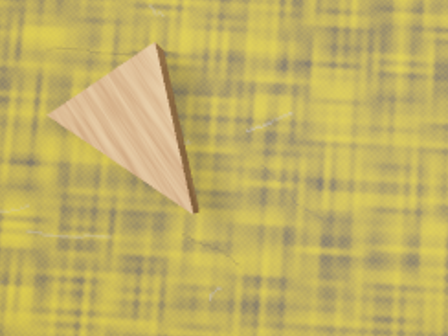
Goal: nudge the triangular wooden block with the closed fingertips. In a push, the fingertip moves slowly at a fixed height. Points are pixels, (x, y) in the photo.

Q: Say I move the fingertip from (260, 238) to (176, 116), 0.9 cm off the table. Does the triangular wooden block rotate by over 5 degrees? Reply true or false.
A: false
